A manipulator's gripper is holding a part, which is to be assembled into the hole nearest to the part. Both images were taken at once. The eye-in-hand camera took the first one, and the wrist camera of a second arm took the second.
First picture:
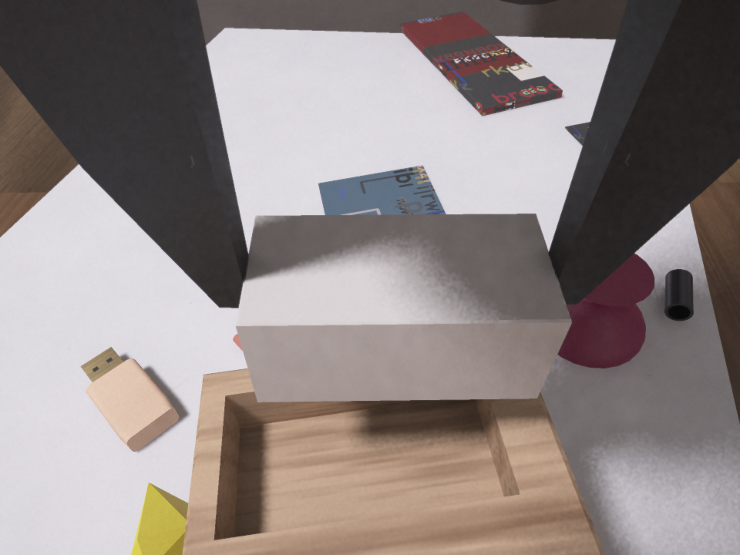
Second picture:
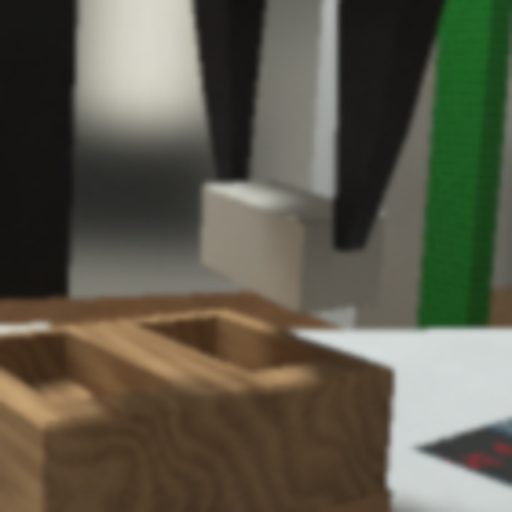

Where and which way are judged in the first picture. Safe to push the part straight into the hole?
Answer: Not yet. Swing the part's top 4 degrees to the left and 3 degrees away from the viewer, pivoting on its leading end. Turn it 6 degrees anticlockwise, as seen from its top. Shift the part 10 mm to the left and 11 mm toward the viewer. Then slide it straight in.
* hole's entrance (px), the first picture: (359, 440)
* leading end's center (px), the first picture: (394, 345)
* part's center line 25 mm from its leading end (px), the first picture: (400, 265)
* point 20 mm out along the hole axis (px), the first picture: (351, 390)
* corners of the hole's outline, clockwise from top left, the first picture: (225, 395), (477, 359), (520, 494), (213, 540)
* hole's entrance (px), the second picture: (231, 340)
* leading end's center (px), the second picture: (284, 283)
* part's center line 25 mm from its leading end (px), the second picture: (288, 200)
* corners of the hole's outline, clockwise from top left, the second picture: (130, 323), (217, 314), (343, 359), (248, 373)
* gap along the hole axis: 18 mm
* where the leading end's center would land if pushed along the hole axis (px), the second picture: (280, 344)
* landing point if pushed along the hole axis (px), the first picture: (397, 393)
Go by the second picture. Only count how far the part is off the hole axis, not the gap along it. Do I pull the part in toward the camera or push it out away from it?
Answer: Push it out away from the camera, 1 mm.
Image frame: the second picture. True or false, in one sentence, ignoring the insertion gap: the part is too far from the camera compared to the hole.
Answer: False, it is not too far from the camera.
